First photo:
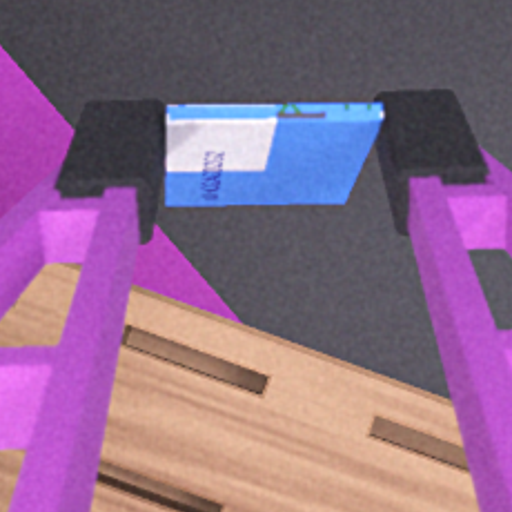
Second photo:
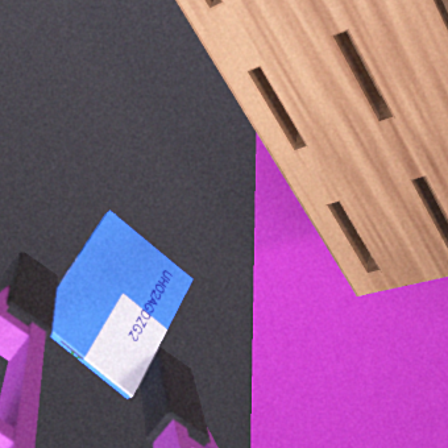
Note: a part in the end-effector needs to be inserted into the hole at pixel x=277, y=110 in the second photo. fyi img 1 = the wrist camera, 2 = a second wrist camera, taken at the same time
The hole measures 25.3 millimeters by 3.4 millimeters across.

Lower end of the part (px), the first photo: (255, 197)
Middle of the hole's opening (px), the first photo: (193, 359)
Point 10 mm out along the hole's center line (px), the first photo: (190, 359)
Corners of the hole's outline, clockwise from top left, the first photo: (125, 323), (268, 376), (261, 395), (118, 343)
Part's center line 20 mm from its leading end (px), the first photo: (267, 148)
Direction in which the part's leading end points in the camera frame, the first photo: [-0.08, 0.31, 0.95]
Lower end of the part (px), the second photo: (149, 246)
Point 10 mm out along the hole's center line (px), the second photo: (272, 132)
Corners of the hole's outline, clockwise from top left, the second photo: (247, 72), (259, 67), (306, 147), (294, 151)
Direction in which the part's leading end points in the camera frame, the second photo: [0.45, -0.60, 0.66]
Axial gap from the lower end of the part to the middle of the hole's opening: 45.3 mm
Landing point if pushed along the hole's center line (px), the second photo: (192, 134)
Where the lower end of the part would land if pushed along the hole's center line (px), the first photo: (254, 230)

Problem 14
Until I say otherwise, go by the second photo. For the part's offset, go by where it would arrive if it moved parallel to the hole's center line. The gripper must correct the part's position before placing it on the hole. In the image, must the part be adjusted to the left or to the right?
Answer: To the right

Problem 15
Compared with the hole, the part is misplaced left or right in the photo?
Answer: Left

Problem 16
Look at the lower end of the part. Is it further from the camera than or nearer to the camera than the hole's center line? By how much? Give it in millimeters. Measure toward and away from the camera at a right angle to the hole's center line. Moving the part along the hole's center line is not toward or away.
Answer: 14.7 mm further

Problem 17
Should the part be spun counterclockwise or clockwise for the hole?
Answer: Clockwise

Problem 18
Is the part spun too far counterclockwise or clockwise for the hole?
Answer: Counterclockwise

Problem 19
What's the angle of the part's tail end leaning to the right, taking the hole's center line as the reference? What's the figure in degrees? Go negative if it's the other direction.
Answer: -8

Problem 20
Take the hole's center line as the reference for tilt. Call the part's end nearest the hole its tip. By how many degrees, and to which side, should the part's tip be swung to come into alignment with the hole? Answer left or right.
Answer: 8 degrees, left

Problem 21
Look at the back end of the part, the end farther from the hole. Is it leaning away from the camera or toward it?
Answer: Away

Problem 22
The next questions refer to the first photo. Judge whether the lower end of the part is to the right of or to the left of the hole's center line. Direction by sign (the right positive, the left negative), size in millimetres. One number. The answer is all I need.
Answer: 10.2

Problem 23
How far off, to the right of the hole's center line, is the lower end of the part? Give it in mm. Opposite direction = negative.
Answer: 10.2
